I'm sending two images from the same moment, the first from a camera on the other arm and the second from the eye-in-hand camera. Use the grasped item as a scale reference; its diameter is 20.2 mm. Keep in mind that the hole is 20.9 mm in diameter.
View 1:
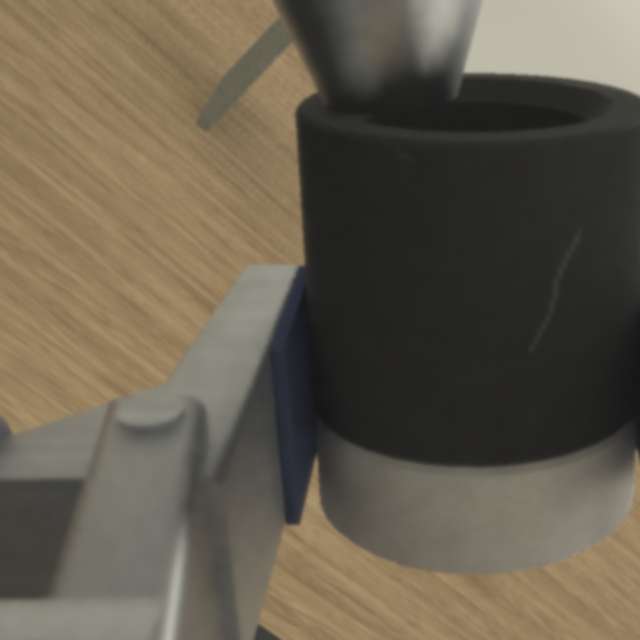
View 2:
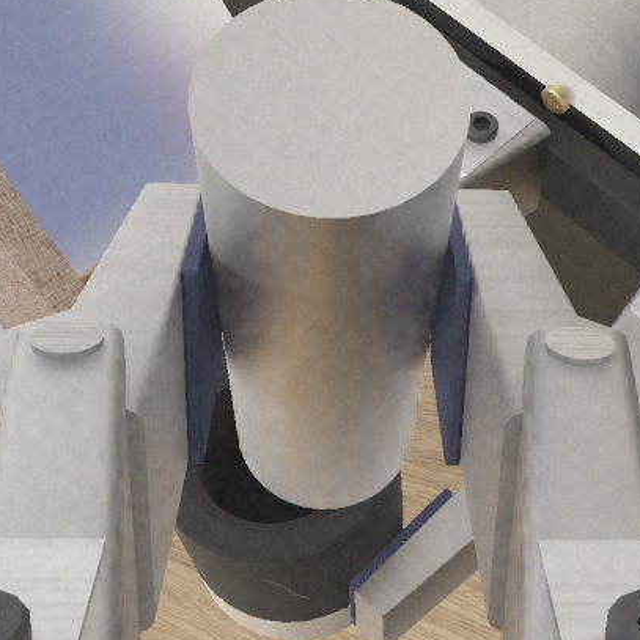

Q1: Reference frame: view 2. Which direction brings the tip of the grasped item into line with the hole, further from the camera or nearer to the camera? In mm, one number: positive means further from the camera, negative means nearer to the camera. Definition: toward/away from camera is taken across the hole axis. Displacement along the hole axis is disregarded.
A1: 5.1
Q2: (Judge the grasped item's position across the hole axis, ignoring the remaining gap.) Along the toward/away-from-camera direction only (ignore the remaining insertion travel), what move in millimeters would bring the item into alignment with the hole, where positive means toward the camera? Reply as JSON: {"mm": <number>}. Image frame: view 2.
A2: {"mm": -5.1}
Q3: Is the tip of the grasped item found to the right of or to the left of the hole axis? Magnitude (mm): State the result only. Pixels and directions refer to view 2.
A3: Right, 5.6 mm
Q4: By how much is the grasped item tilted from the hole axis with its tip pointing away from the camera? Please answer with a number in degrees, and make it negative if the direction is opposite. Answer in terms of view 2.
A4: 2
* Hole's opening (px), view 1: [474, 102]
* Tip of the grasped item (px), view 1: [391, 97]
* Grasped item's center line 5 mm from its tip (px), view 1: [385, 39]
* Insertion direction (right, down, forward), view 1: [0.00, 0.92, 0.38]
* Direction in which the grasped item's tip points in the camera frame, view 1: [0.06, 0.90, 0.43]
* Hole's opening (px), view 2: [272, 438]
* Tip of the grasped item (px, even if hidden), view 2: [325, 461]
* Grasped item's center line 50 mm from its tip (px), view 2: [328, 264]
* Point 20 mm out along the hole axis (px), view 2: [252, 369]
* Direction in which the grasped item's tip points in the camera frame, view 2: [-0.06, 0.47, 0.88]
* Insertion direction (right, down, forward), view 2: [0.02, 0.49, 0.87]
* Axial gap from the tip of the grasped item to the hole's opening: 0.9 mm
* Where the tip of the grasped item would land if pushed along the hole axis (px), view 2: [325, 463]
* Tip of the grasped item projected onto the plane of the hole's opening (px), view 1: [391, 107]
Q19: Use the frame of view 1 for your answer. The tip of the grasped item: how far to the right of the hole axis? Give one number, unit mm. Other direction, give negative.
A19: -7.3
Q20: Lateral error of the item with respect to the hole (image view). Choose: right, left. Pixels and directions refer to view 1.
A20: Left
